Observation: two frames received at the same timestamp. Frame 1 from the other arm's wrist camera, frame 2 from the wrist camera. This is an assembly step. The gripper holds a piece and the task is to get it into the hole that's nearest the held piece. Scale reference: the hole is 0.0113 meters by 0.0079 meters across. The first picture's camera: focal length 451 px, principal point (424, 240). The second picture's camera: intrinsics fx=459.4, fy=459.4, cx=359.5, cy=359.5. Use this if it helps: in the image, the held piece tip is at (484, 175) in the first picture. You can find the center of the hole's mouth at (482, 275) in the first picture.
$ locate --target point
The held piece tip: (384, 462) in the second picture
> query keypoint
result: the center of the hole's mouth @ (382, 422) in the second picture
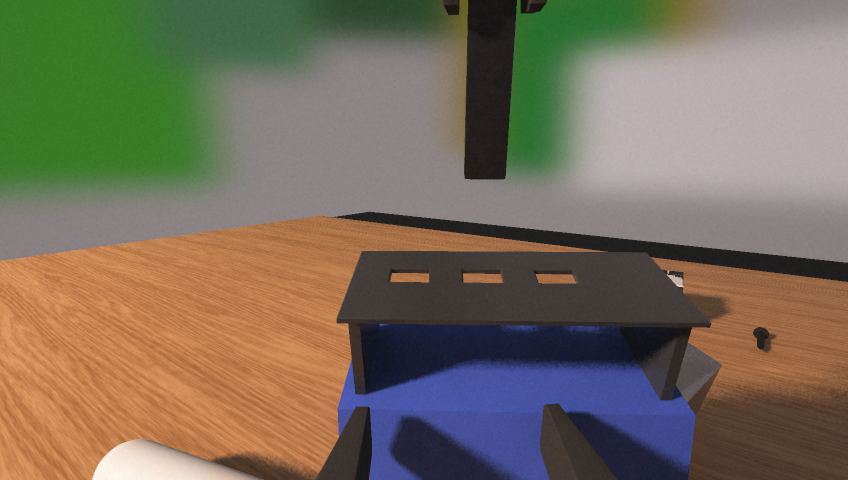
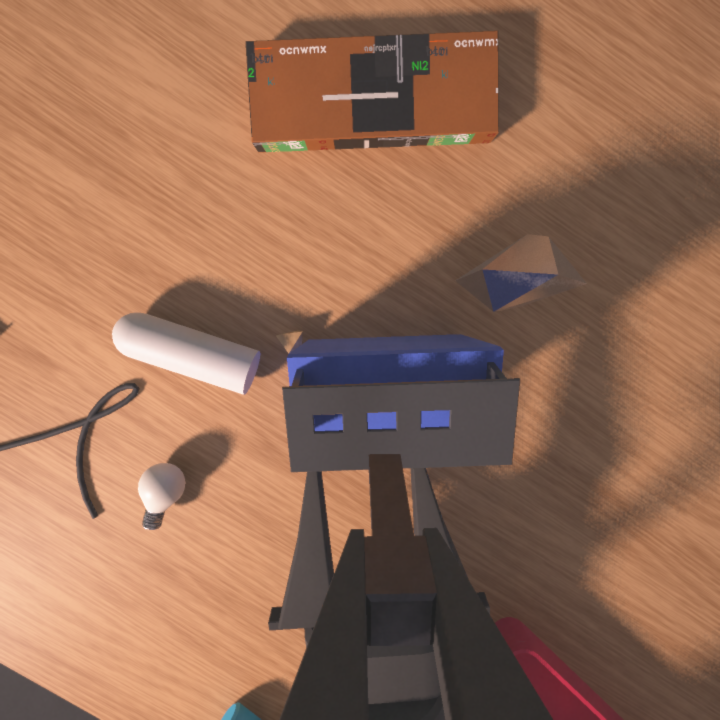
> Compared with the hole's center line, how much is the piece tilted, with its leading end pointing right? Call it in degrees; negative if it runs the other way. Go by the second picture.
0.0

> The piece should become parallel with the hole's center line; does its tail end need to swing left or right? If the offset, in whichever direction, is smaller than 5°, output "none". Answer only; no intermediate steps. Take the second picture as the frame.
none

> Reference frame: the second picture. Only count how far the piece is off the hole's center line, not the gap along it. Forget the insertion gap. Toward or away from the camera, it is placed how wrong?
Too much toward the camera

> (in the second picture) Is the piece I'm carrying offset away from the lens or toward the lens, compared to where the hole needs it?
It's offset toward the lens.

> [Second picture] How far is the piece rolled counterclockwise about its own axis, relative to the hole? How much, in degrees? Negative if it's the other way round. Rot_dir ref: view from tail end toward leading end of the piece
-1.4
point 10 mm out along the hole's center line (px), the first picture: (484, 244)
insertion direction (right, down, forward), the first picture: [0.01, 0.91, 0.42]
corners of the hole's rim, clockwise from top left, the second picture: (367, 413), (396, 412), (396, 430), (368, 431)
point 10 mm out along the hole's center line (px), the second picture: (383, 434)
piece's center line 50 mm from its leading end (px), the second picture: (396, 583)
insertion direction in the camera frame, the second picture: [-0.01, -0.35, 0.94]
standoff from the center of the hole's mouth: 30 mm
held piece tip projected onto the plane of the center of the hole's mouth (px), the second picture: (380, 420)
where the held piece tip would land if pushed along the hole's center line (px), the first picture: (479, 273)
